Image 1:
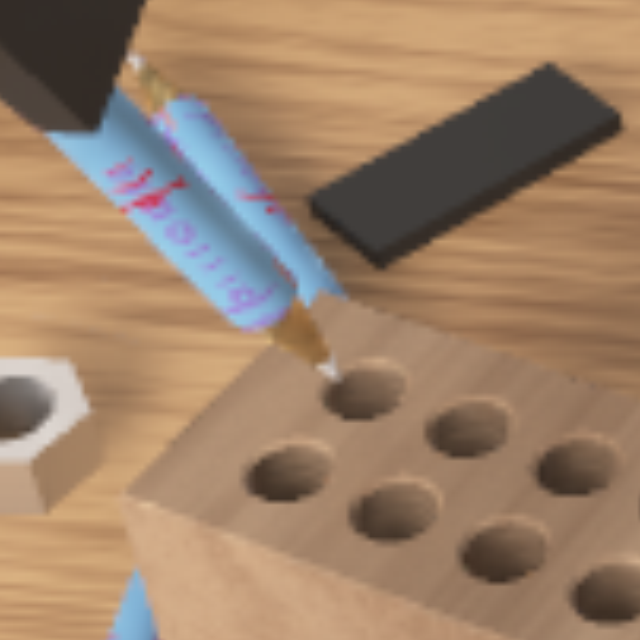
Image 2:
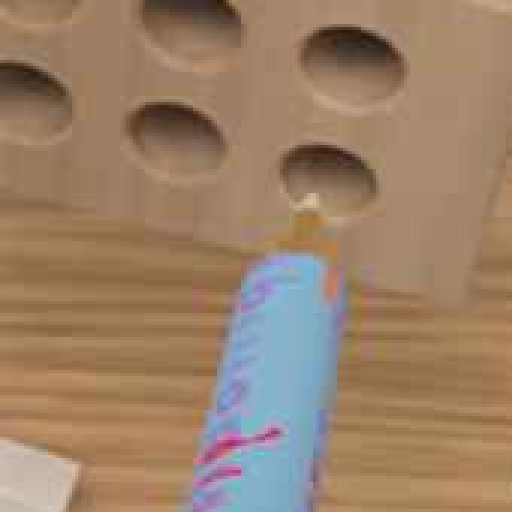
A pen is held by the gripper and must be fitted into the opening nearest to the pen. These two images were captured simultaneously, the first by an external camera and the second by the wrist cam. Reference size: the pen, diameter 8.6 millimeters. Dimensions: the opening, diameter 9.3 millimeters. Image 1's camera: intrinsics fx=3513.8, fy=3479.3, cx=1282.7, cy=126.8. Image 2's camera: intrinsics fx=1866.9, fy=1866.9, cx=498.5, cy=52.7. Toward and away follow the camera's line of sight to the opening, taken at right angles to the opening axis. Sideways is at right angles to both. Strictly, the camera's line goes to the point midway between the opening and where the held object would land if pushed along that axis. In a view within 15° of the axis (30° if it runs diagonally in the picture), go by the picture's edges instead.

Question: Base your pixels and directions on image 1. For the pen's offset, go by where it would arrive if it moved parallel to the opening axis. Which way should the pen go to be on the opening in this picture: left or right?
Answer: right

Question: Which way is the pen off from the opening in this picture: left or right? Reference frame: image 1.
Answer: left

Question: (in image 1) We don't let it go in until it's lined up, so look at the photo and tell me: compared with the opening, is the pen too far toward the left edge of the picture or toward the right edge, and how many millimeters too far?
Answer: Toward the left edge, 2.7 mm

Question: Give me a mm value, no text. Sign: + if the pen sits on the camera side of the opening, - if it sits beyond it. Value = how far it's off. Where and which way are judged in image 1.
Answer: 3.3

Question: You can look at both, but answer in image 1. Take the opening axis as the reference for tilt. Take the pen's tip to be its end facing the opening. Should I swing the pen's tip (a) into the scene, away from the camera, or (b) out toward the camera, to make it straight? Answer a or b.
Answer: b

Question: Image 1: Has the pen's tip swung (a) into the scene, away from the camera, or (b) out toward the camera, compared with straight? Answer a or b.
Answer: a

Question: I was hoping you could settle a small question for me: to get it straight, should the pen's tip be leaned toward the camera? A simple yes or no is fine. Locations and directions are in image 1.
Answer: Yes

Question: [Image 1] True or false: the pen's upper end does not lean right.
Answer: true

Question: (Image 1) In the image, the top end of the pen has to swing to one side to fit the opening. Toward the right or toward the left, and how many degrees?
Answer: Toward the right, 18°
